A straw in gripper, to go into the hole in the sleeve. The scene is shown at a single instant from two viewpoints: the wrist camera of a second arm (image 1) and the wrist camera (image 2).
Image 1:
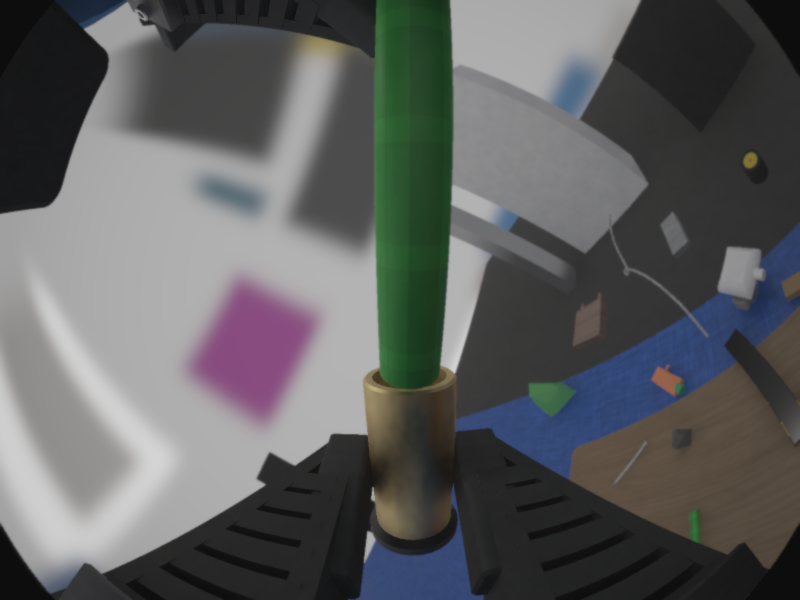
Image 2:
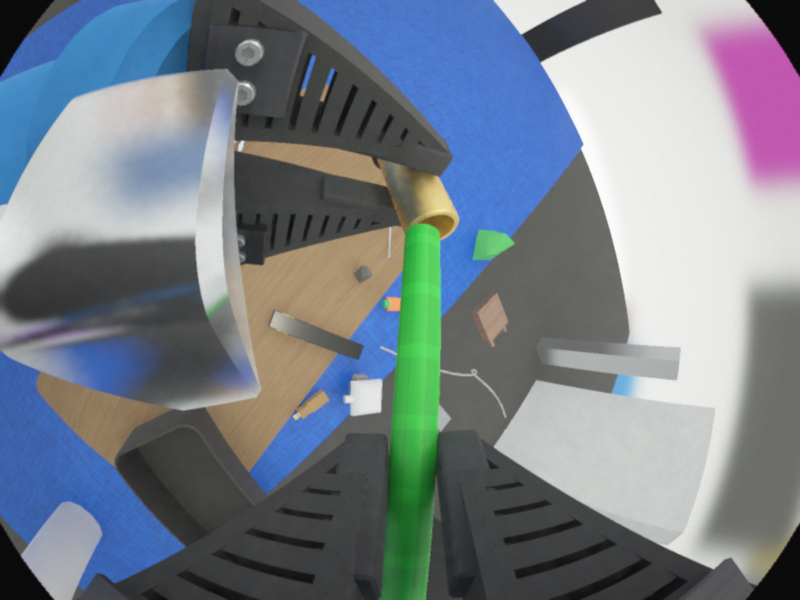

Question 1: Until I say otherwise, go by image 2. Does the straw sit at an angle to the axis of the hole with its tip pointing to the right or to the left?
Right
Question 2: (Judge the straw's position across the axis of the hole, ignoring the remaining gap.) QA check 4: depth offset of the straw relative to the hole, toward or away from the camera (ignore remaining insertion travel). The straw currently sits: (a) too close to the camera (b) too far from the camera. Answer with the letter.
a
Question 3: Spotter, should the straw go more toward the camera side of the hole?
No
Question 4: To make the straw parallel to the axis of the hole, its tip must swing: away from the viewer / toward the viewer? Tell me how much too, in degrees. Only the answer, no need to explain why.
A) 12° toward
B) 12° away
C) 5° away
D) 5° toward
A
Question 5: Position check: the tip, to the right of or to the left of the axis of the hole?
Left
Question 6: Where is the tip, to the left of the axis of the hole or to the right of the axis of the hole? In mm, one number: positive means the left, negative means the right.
3
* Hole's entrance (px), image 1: [409, 375]
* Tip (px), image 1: [409, 369]
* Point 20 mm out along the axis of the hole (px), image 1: [404, 246]
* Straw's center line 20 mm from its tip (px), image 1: [412, 225]
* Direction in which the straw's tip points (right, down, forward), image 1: [0.00, 0.91, 0.41]
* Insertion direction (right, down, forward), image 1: [0.04, 1.00, 0.06]
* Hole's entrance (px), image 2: [433, 229]
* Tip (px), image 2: [422, 235]
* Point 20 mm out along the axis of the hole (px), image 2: [460, 298]
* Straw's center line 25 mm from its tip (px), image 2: [419, 330]
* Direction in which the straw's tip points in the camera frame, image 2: [0.06, -0.89, 0.46]
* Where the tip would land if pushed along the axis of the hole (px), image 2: [419, 228]
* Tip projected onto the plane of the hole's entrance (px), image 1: [410, 384]
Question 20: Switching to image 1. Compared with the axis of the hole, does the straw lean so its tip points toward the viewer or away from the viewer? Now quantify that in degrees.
20° away
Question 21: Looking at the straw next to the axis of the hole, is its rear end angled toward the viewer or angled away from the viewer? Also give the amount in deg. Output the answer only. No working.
20° toward
